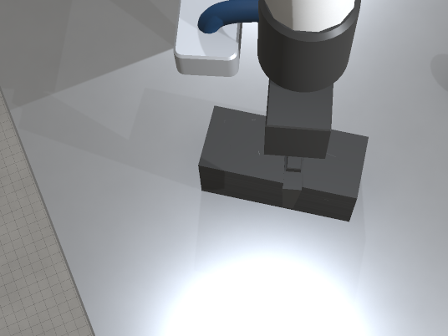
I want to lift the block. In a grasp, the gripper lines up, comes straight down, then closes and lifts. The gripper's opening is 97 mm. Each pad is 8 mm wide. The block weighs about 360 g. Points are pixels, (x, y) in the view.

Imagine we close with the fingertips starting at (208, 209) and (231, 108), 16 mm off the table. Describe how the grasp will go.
It's held firmly, and lifts cleanly.
